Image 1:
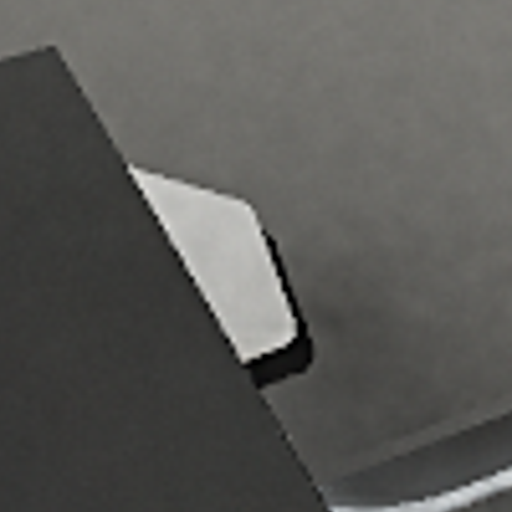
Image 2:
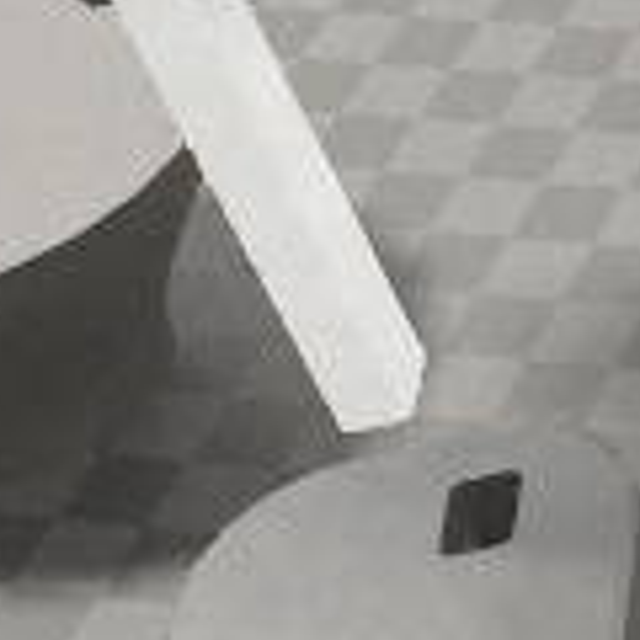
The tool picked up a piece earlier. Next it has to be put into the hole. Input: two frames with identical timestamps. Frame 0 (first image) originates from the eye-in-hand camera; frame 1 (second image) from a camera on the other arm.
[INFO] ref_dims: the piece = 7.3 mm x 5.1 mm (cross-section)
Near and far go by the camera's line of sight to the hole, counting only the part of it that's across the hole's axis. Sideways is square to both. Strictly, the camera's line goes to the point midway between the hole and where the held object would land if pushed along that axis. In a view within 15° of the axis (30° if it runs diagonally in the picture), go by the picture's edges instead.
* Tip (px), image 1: [226, 285]
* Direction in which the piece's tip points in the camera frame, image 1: [0.33, 0.22, 0.92]
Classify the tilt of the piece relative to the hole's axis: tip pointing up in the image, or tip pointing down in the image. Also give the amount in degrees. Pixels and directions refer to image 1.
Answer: Up, 1 degree
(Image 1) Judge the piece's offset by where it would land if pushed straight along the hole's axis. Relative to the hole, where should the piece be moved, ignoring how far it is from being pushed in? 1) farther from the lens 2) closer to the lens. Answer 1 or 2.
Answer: 1
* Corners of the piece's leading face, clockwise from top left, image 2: [357, 365], [427, 350], [410, 419], [339, 434]
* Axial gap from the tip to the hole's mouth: 12.0 mm
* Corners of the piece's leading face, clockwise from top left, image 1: [153, 233], [247, 195], [300, 338], [205, 376]
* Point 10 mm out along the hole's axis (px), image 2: [425, 409]
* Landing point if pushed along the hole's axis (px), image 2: [450, 515]
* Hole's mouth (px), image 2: [480, 512]
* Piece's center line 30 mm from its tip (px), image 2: [197, 35]
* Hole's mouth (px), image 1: [245, 313]
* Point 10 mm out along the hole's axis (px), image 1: [193, 299]
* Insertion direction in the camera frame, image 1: [0.34, 0.24, 0.91]
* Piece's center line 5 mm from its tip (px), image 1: [199, 280]
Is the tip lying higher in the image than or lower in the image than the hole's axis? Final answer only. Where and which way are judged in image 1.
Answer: Higher
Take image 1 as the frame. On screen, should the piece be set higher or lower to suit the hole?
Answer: lower
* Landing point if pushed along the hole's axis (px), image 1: [287, 303]
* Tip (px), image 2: [383, 391]
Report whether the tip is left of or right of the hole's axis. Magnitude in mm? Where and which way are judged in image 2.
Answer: Left, 1.9 mm
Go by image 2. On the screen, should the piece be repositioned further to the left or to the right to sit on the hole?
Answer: It should be repositioned further to the right.
